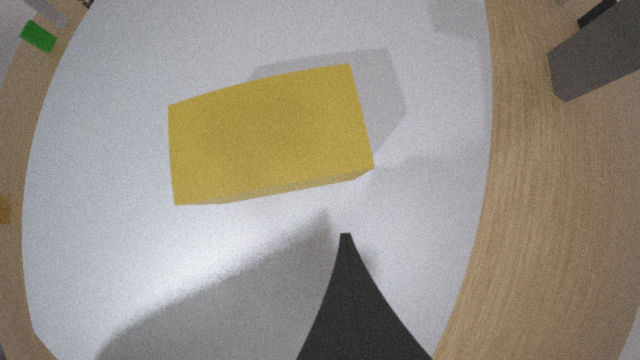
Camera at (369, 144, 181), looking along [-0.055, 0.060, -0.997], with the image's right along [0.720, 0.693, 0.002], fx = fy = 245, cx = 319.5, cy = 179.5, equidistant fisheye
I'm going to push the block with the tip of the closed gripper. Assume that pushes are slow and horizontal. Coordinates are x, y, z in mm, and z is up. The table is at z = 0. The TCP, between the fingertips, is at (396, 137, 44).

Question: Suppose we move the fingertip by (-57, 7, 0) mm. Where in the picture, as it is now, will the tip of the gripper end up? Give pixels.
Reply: (280, 162)

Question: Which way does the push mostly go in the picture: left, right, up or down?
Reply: up

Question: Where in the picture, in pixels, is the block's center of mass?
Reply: (271, 146)

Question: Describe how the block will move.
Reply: It slides along with almost no turn.

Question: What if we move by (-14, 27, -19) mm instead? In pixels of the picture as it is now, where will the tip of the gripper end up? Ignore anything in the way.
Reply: (354, 192)

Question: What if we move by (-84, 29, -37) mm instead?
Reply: (284, 125)
